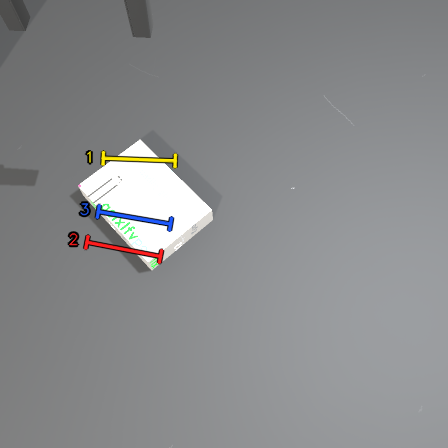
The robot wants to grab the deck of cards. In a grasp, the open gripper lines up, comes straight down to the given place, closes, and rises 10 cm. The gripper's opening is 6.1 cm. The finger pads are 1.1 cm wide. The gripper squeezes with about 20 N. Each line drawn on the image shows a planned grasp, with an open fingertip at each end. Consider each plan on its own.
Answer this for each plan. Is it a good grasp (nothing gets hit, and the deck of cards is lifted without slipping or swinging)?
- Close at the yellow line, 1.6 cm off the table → No.
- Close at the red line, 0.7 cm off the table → No.
